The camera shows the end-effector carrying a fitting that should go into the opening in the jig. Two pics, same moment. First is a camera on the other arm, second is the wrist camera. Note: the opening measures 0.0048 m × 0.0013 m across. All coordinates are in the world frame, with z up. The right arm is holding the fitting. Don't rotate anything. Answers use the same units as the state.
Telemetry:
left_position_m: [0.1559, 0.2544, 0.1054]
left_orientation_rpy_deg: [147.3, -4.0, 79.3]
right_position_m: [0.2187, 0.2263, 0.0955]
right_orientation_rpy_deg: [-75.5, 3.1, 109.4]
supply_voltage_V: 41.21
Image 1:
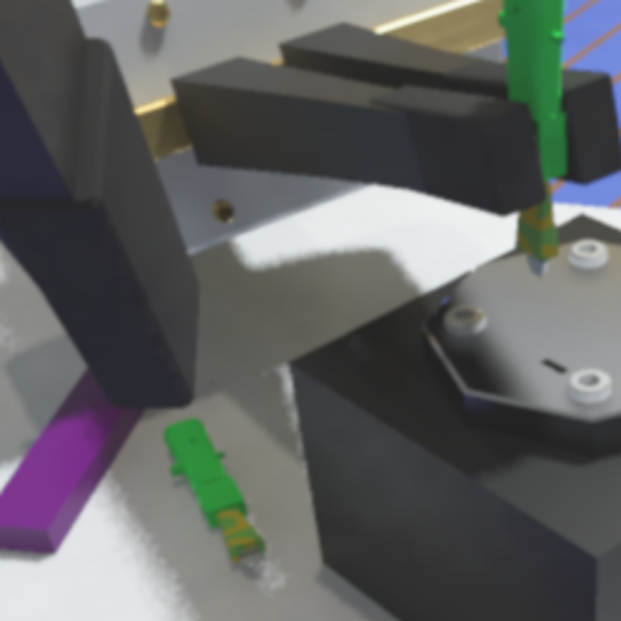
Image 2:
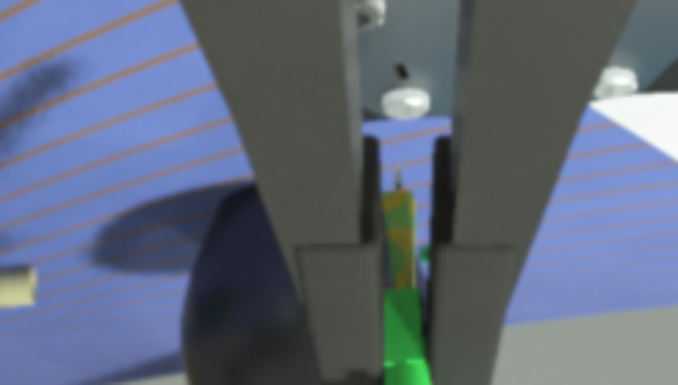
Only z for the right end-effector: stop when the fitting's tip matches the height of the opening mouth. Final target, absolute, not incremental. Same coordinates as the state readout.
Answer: [0.2187, 0.2263, 0.0795]

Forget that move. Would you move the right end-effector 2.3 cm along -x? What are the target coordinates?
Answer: [0.1957, 0.2263, 0.0955]
